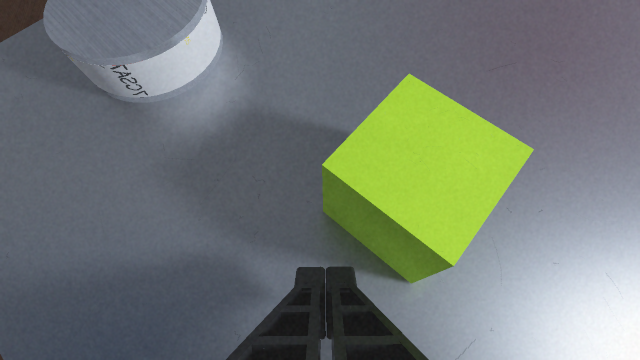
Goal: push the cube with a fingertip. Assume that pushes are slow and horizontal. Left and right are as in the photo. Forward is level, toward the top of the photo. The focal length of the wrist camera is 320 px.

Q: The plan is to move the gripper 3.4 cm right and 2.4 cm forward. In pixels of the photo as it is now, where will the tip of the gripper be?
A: (411, 225)

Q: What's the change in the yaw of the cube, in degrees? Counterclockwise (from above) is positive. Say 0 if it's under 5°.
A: 24
